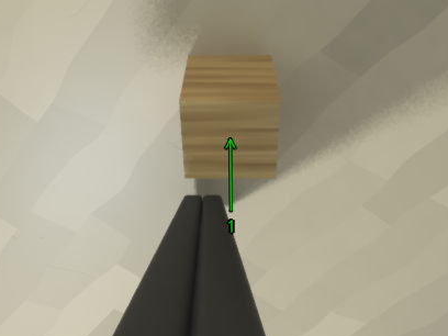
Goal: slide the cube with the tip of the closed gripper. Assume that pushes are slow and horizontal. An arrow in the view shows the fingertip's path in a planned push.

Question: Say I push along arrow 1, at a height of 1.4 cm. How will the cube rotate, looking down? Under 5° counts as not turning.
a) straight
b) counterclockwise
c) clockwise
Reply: a
